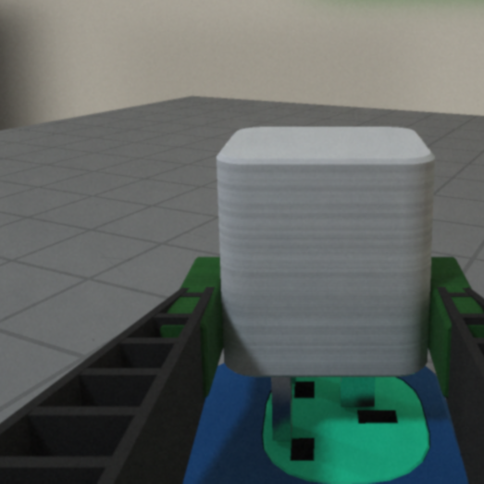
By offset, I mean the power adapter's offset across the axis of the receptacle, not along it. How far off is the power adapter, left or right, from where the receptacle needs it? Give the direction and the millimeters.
4.5 mm left
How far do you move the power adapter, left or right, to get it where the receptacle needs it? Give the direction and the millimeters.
4.5 mm right
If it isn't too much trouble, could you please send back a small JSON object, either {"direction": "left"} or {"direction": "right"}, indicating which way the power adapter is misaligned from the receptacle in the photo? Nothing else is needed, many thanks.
{"direction": "left"}
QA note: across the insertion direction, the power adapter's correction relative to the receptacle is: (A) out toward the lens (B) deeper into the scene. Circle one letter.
A
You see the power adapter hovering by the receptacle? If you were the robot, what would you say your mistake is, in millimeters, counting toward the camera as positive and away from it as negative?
-4.8 mm
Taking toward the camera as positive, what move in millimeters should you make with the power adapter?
4.8 mm
